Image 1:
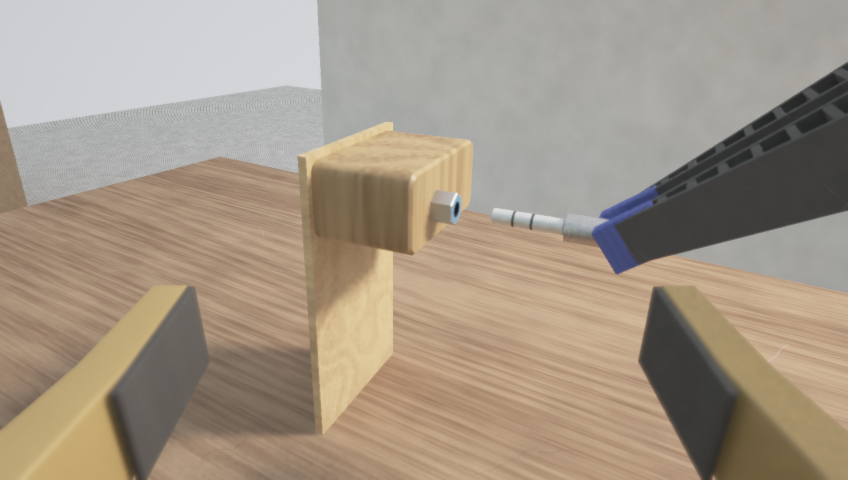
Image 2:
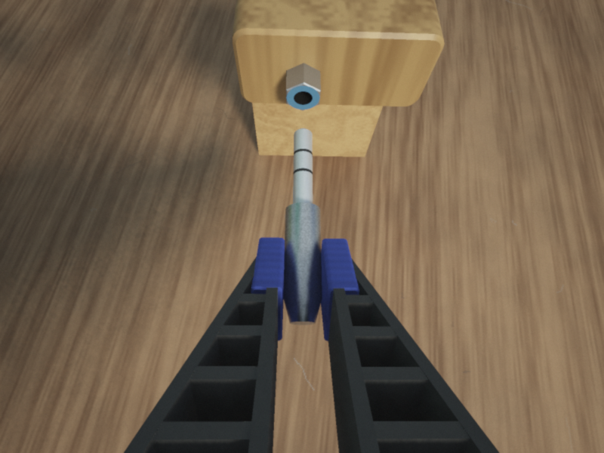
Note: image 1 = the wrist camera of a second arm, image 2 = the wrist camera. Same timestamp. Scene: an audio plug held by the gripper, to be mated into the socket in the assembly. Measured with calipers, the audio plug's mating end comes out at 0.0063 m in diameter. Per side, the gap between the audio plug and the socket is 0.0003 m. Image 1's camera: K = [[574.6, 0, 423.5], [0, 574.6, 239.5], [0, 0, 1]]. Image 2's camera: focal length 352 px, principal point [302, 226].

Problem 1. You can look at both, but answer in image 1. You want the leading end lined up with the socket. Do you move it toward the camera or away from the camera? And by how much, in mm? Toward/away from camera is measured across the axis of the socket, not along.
away, 0.1 mm
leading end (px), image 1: [491, 215]
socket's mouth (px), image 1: [456, 209]
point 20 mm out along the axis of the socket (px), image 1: [503, 217]
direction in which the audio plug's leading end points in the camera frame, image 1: [-0.91, -0.17, 0.37]
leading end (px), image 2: [303, 132]
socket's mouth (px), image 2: [303, 98]
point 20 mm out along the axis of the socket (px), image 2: [303, 143]
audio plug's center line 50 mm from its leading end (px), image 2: [302, 272]
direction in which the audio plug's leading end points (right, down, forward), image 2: [0.00, -0.92, 0.39]
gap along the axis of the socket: 15.2 mm
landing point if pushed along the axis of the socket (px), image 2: [302, 98]
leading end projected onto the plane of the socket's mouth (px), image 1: [456, 209]
